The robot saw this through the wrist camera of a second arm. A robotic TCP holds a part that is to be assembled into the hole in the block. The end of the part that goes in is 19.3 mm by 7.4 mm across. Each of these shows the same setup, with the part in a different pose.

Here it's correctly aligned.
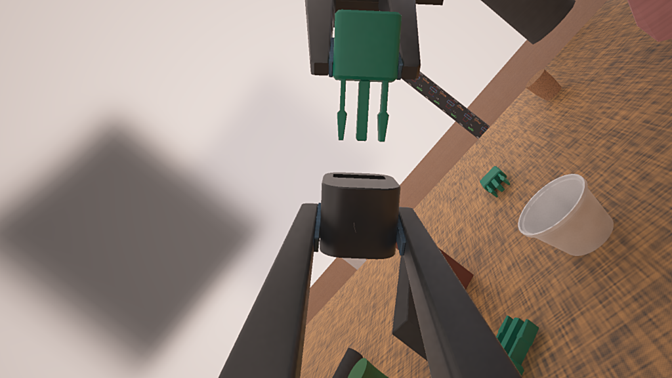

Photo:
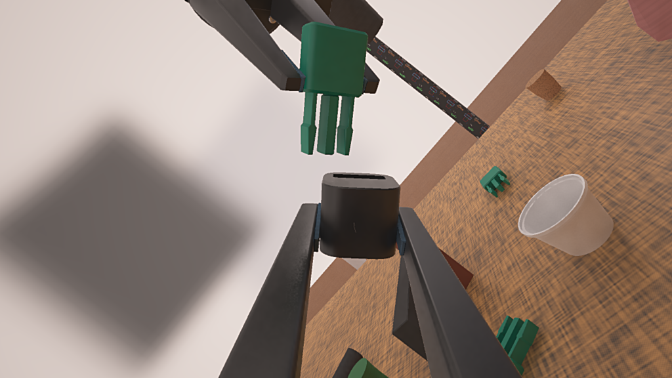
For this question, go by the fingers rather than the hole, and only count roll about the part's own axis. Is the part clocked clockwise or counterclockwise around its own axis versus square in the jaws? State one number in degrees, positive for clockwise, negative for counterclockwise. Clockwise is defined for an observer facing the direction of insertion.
0

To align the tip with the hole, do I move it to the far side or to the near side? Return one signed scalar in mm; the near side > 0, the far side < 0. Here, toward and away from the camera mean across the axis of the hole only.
-0.7
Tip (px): (325, 153)
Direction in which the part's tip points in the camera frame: [-0.09, 0.97, 0.23]

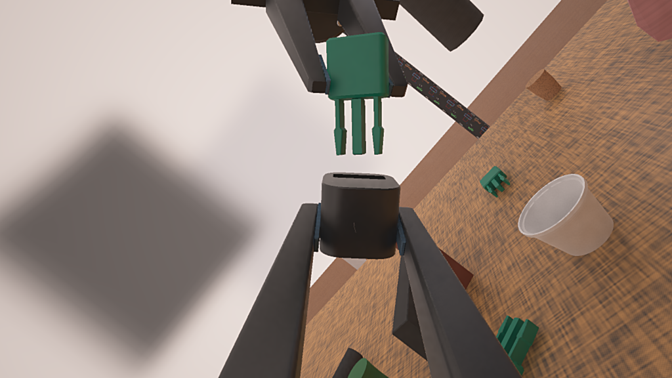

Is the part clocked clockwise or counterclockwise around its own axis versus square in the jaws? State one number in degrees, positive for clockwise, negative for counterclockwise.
31

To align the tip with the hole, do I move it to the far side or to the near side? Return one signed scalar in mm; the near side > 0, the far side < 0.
6.0
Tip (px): (359, 154)
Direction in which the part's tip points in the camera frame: [0.03, 0.99, 0.13]

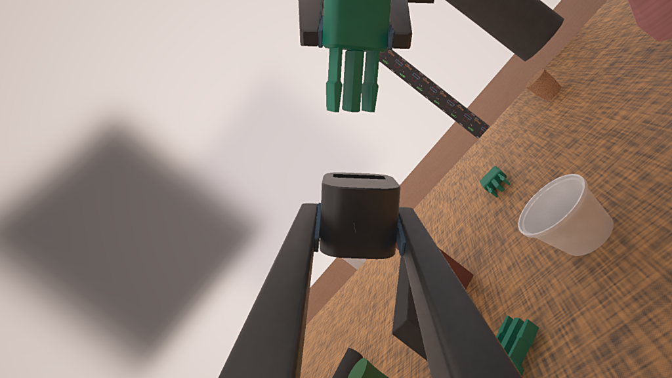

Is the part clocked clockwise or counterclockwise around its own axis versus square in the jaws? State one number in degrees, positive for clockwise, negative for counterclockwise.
-27

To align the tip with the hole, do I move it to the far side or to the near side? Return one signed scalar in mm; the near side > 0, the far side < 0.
2.0
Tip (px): (350, 111)
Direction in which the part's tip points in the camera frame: [-0.06, 0.95, 0.30]

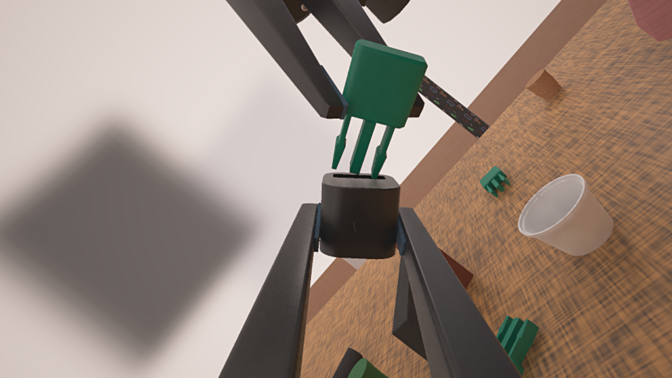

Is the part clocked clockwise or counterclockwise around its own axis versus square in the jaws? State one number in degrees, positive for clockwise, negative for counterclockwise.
28

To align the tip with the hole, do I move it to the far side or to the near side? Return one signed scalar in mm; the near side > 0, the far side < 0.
-3.0
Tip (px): (354, 169)
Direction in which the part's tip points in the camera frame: [-0.24, 0.80, 0.55]

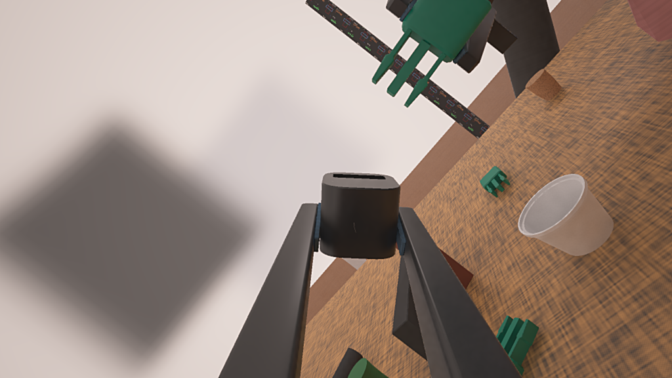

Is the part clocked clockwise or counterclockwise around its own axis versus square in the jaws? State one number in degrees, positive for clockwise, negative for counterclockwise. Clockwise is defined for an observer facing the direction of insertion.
7

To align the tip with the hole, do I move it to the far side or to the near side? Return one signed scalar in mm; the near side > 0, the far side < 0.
5.1
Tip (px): (390, 93)
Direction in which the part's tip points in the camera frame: [-0.58, 0.80, 0.15]
